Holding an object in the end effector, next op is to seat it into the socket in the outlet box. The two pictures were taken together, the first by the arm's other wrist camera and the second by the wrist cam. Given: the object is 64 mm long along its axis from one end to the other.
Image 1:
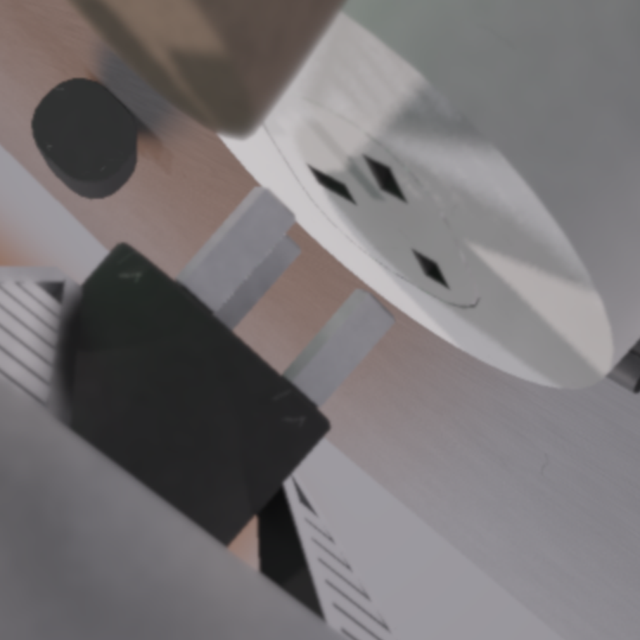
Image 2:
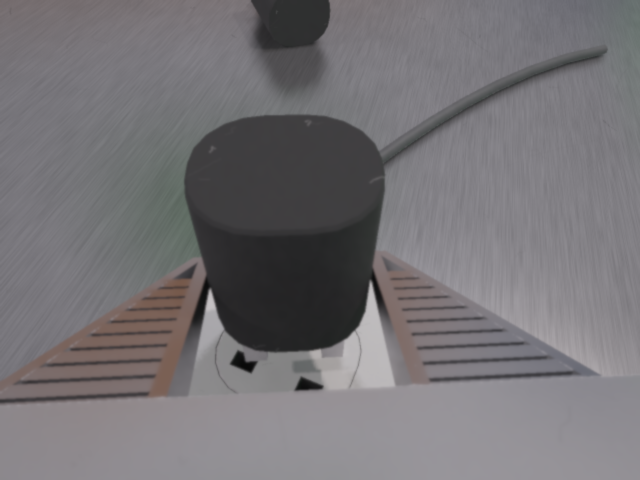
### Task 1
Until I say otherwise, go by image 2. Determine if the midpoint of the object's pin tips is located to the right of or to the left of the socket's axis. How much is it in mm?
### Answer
1 mm right
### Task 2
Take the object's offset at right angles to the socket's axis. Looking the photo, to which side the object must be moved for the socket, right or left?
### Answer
Left
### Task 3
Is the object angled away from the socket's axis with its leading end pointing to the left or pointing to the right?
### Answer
Right
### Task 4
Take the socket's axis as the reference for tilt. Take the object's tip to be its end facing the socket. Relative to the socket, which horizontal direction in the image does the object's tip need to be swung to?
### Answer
Left
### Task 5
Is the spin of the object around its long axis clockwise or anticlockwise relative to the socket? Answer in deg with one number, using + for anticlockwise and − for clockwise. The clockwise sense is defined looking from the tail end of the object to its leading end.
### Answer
26
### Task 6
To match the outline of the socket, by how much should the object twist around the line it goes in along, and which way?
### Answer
Clockwise, 26°.
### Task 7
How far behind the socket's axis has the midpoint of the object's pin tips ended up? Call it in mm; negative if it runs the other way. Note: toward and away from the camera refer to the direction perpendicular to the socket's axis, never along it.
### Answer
3
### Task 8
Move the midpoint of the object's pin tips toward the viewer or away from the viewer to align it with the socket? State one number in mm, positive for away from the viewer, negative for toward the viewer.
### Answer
-3
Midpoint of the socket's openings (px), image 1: [364, 202]
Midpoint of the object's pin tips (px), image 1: [303, 244]
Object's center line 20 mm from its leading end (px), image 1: [216, 343]
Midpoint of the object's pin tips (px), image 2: [293, 325]
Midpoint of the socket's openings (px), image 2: [289, 349]
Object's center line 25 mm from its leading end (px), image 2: [291, 277]
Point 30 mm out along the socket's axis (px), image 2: [289, 298]
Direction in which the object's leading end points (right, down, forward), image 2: [-0.01, 0.65, 0.76]
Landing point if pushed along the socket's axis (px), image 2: [293, 341]
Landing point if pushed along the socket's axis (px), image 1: [350, 194]
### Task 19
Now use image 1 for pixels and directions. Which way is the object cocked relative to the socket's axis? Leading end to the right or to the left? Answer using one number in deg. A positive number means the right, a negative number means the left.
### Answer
-2
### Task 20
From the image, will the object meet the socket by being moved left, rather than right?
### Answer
No
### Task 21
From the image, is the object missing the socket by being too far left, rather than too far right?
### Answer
Yes
